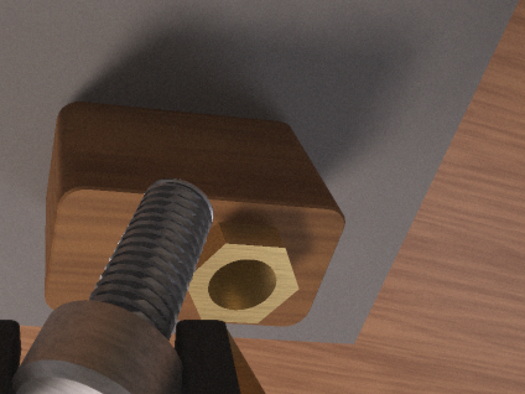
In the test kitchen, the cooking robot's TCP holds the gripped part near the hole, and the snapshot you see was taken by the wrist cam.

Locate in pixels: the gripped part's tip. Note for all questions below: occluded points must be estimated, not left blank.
[178, 206]

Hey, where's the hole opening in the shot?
[242, 285]

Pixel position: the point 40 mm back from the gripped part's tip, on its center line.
[114, 351]

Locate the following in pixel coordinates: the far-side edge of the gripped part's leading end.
[186, 233]

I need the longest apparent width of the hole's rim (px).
69 px

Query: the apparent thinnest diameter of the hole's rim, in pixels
49 px

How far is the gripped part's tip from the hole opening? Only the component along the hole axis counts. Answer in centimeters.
0.7 cm

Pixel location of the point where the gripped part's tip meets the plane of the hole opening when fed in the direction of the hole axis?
[173, 186]

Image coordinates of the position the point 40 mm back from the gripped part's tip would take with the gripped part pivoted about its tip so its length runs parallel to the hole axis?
[219, 360]

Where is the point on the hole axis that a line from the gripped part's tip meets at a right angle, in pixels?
[249, 306]

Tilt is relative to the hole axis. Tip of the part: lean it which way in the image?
Left

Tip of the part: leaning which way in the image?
Right

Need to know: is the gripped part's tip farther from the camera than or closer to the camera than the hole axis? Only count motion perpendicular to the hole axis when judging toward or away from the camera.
Closer

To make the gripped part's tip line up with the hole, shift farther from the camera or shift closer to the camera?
Farther
